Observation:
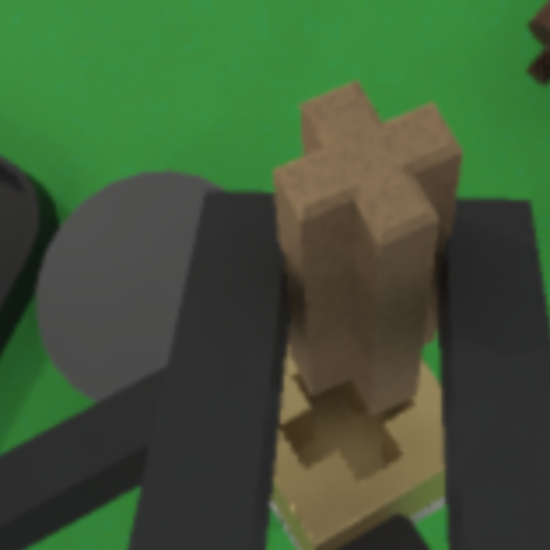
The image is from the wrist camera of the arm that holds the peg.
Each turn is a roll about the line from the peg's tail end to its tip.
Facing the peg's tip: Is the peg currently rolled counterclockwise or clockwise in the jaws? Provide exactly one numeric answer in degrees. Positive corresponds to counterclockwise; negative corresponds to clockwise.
-28
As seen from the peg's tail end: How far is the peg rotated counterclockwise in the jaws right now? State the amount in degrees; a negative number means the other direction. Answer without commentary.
28
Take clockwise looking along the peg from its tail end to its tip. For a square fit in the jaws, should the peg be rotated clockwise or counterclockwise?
Clockwise
